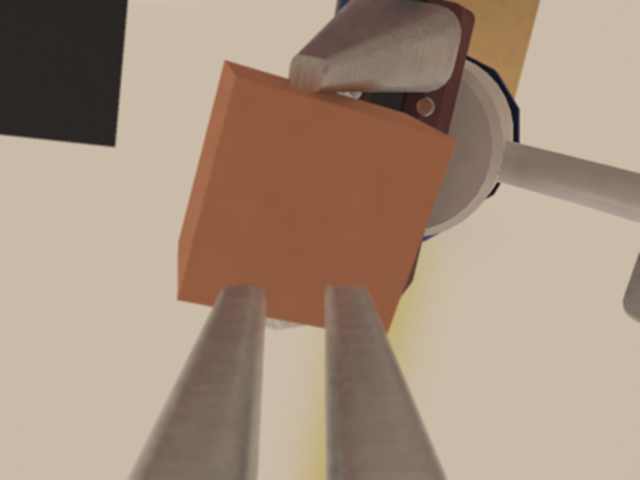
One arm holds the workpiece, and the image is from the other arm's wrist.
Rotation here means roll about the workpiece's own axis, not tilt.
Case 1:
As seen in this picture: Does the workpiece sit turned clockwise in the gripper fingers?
yes

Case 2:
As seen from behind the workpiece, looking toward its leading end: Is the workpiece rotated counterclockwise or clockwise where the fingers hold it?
counterclockwise

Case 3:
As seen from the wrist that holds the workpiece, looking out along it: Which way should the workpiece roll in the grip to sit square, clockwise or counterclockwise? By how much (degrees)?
7° clockwise

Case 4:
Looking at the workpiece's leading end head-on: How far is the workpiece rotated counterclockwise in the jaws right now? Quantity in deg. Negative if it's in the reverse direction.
-7
